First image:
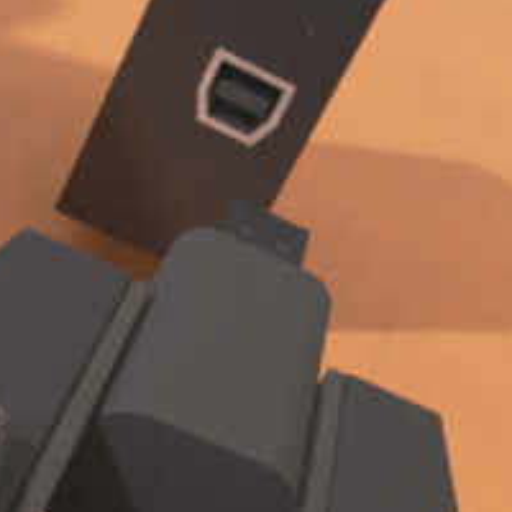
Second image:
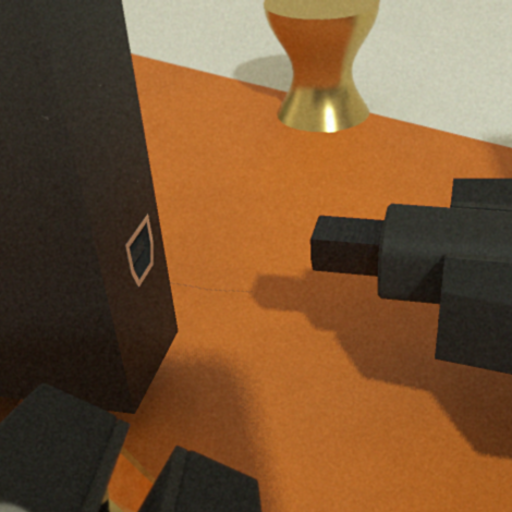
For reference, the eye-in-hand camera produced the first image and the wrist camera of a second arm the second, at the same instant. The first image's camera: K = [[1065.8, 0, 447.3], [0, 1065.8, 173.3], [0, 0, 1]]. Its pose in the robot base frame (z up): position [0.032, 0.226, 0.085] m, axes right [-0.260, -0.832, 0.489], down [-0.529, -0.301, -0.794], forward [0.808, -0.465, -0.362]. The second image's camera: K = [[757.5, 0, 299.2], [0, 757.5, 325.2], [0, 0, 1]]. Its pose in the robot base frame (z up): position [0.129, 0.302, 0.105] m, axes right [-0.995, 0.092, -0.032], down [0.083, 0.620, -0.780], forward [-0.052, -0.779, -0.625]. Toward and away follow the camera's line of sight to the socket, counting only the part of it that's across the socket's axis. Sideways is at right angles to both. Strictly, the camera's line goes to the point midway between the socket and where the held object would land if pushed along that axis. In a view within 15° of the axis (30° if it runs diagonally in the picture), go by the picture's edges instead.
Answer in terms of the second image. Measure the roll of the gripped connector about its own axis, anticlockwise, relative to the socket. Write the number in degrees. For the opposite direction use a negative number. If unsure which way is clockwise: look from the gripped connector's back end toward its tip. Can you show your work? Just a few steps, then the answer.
Across its tip, its midline runs from (314,226) to (315,261)
Matched to the socket, that would run from (314,226) to (315,261)
So it's rolled about 0°
Answer: 0
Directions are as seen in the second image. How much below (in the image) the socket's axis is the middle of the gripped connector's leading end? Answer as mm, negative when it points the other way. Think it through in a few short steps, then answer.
Tip at (314,244), socket at (141,252)
Gap along the axis ≈ 29.4 mm
Pushed straight in, it lands at (156,231)
Its miss has a component of 22.8 px toward the top of the picture
Scale that way ≈ 5.62 px/mm
Offset = 22.8 / 5.62 = 4.1 mm
Answer: -4.1
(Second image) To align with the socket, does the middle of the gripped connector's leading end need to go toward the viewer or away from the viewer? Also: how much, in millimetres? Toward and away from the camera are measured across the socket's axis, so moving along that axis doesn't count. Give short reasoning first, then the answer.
The second image: tip at (314,244), socket at (141,252)
The first image: tip at (258,241), socket at (240,100)
Let g be the gap along the axis, d the offset away from the second image's camera, and s the offset downward in the second image
s ≈ -4.1 mm
In the second image it looks 29.5 mm out along the axis: 0.92 g + 0.38 d + 0.01 s = 29.5
In the first image it looks 7.4 mm across the axis (right is positive): 0.82 d - 0.58 s = 7.4
Solving: g = 29.6 mm, d = 6.1 mm
Answer: Toward, 6.1 mm
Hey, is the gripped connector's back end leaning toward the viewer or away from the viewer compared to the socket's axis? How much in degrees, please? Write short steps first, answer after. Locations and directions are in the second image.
If it were straight, the gripped connector would be seen about 80° from end-on
It's seen about 80° from end-on
Its back end leans 80 - 80 = 0°
Answer: 0 degrees
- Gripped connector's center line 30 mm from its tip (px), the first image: (194,436)
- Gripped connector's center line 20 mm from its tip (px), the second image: (429,254)
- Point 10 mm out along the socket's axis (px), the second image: (196,257)
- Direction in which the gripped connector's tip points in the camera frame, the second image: [-0.98, -0.10, 0.18]
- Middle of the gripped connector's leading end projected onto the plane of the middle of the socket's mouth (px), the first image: (295,128)
